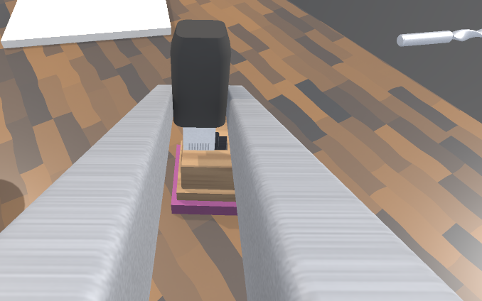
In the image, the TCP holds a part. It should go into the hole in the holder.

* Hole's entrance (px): (212, 142)
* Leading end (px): (198, 144)
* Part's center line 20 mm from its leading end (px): (199, 104)
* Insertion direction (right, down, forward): [-0.01, 0.71, 0.70]
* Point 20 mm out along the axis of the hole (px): (214, 108)
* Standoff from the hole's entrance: 7.6 mm
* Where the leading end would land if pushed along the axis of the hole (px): (198, 156)
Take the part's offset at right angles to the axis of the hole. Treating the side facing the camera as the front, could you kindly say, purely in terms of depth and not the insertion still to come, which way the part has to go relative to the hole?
Toward the back
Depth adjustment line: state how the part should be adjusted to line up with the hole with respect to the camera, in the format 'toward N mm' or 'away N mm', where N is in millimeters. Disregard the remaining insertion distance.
away 7.2 mm
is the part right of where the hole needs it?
no
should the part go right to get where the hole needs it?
yes
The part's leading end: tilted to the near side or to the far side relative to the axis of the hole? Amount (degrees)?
4 degrees to the near side
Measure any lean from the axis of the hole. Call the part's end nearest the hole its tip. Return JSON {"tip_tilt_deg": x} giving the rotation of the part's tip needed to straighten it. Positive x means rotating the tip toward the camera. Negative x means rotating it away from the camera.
{"tip_tilt_deg": -4}
